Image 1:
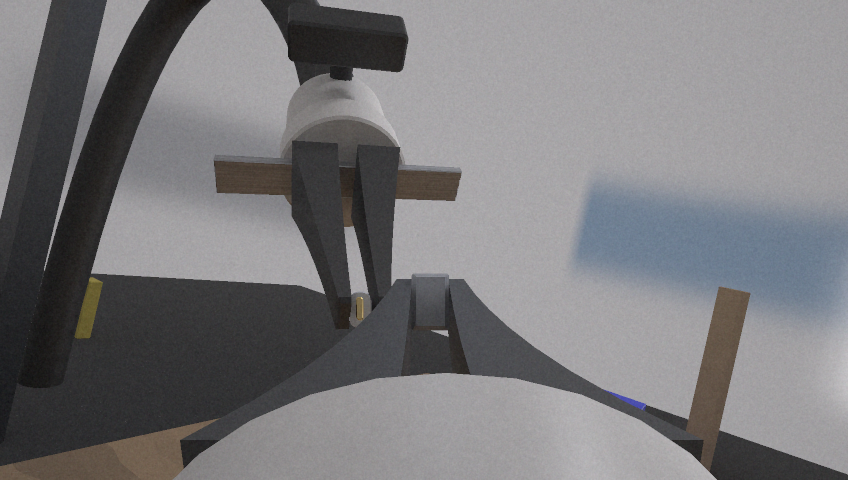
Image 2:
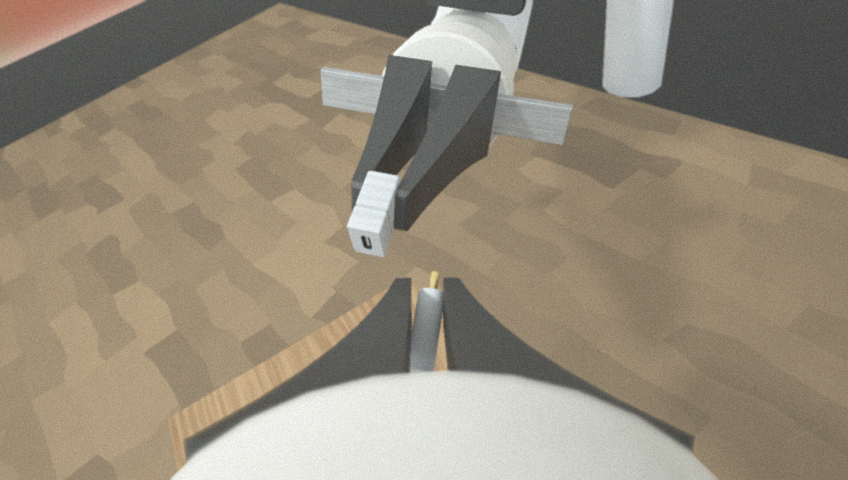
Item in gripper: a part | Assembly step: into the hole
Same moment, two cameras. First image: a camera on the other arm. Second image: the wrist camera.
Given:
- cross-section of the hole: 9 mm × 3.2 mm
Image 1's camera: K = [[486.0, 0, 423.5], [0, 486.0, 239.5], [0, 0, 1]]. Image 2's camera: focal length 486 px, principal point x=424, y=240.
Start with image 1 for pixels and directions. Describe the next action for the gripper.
Tilt the part's tail end 5 deg right, pivoting on its tip. Move the part 25.0 mm right and 0.8 mm up in the image. Then push it straight in.
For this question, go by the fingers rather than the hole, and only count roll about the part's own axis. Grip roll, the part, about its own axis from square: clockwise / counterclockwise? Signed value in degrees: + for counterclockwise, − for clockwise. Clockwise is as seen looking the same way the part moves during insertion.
0
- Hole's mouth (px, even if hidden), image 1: x=429, y=305
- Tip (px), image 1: x=359, y=308
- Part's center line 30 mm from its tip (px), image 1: x=362, y=312
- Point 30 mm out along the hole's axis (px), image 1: x=428, y=308
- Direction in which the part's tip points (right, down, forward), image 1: [0.09, -0.20, -0.98]
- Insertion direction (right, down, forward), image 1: [0.00, -0.18, -0.98]
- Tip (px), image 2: x=434, y=276
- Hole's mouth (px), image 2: x=366, y=242
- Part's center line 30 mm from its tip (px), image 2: x=419, y=369
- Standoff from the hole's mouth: 6.4 mm
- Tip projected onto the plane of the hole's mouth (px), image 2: x=439, y=259
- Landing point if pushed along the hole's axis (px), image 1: x=357, y=307
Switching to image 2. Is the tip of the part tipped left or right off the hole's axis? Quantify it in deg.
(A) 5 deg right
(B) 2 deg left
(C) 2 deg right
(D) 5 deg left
D
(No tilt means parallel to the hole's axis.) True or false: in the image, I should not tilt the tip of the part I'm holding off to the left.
True
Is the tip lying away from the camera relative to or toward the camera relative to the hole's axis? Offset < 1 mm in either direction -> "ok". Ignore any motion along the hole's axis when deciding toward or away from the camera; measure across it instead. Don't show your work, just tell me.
Toward
